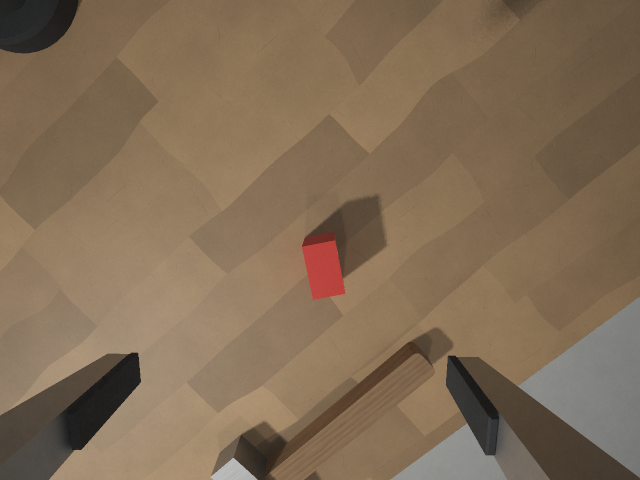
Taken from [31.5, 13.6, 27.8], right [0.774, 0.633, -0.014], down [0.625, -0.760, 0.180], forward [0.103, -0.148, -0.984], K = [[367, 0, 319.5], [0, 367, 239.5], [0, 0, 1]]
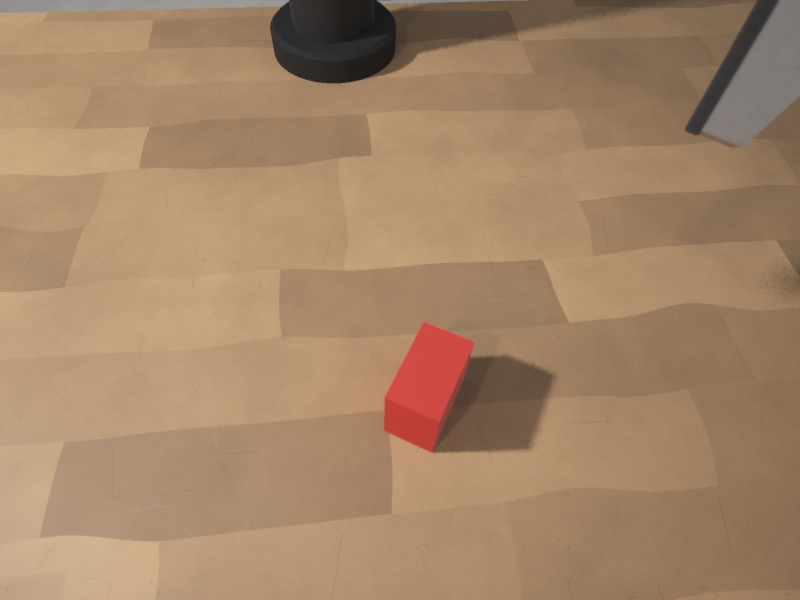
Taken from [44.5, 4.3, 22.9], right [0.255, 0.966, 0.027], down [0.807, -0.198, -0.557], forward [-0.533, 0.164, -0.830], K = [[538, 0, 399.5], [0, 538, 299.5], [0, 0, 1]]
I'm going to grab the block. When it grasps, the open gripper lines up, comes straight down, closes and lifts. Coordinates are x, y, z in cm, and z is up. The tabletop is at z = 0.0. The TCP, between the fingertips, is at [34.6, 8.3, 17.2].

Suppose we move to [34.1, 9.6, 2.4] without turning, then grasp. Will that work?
Yes.
